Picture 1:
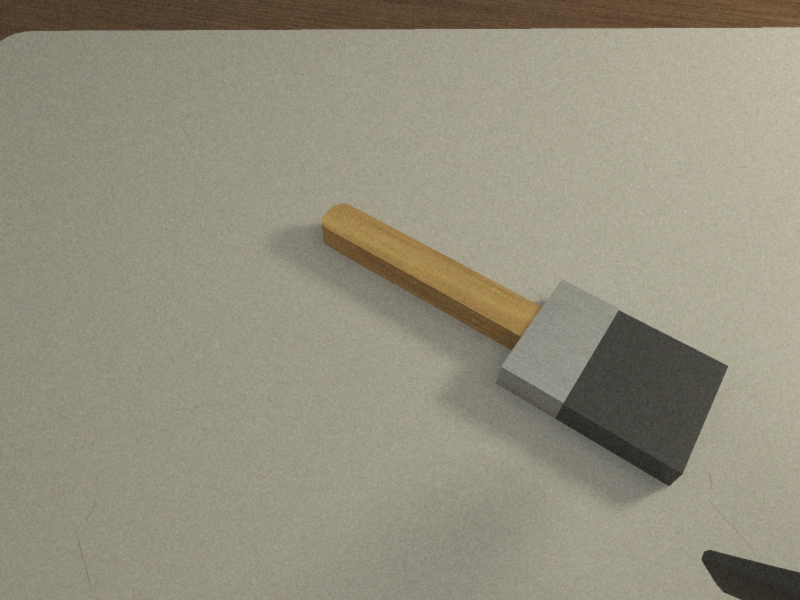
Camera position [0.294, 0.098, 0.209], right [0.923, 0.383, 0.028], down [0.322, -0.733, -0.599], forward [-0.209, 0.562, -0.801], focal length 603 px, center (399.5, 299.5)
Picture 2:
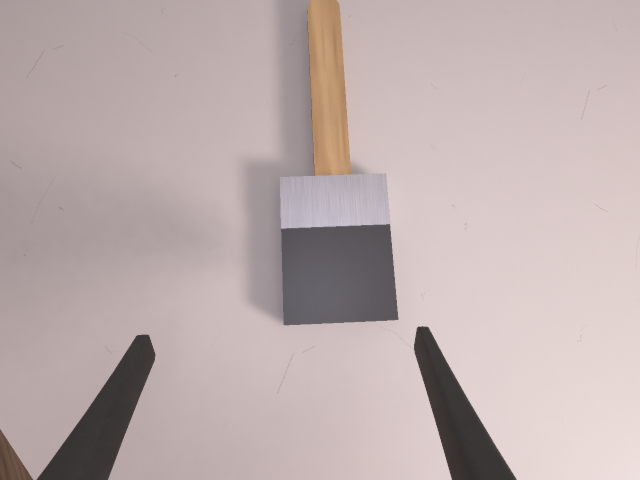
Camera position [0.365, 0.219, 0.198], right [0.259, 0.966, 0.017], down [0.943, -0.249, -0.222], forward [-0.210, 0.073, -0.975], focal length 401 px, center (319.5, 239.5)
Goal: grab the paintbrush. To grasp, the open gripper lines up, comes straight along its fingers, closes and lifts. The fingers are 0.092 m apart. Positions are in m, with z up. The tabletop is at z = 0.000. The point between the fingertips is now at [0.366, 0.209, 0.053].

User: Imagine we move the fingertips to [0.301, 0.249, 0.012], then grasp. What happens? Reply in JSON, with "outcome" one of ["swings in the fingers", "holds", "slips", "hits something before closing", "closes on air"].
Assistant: {"outcome": "holds"}
